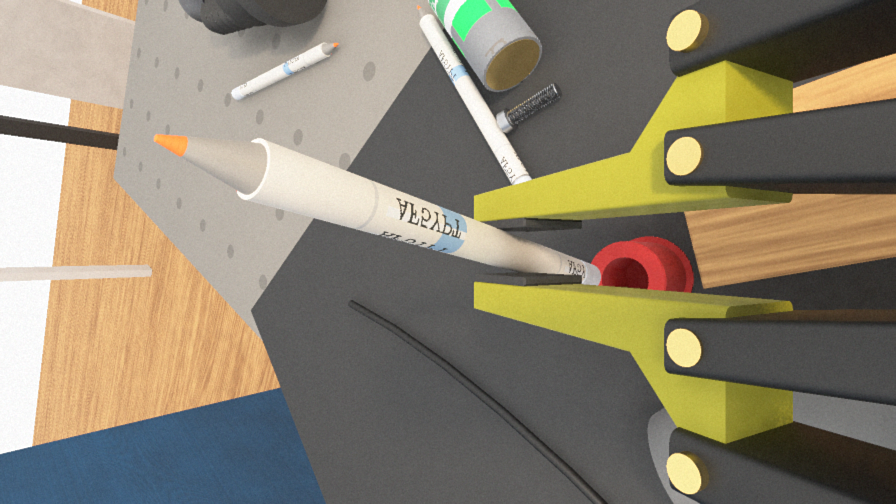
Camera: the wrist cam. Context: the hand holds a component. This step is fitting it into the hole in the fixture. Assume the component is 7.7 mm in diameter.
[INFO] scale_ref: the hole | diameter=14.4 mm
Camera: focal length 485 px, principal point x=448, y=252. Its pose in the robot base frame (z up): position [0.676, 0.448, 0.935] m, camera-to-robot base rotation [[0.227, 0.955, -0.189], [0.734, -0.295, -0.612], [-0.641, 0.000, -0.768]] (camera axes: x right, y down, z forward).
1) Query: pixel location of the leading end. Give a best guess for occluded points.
x=589, y=277
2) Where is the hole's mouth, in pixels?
x=624, y=280
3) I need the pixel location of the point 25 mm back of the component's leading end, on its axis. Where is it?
x=550, y=265
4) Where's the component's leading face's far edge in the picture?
x=580, y=278
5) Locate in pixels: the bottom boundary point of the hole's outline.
x=627, y=304
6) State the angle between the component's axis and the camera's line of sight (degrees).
23
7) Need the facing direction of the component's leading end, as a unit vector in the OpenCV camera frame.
[0.61, 0.17, 0.77]
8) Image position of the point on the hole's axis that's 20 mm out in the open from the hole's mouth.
x=598, y=283
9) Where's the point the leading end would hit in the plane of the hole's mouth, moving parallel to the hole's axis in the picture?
x=609, y=275
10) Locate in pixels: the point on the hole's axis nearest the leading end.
x=605, y=283
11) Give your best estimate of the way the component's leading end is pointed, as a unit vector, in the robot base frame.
[0.15, -0.07, -0.99]
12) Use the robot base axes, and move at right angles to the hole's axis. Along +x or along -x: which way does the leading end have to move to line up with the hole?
+x
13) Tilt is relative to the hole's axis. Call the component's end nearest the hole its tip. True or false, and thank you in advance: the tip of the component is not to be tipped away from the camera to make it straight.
True
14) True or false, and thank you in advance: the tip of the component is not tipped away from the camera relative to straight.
False
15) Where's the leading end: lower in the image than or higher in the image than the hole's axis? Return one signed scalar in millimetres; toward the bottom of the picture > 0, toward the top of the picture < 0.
-2
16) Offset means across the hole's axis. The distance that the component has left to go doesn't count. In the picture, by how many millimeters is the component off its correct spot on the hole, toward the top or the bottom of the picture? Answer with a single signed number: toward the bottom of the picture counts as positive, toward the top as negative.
-2 mm
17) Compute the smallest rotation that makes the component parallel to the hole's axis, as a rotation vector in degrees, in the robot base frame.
[4, 9, 0]
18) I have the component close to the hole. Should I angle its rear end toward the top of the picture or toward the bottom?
Bottom
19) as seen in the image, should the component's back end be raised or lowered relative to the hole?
it should be lowered.
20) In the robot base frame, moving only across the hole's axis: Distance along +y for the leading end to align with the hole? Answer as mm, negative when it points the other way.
4
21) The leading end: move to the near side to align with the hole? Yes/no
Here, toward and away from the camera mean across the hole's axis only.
yes
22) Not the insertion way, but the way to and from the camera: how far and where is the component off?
5 mm too far from the camera
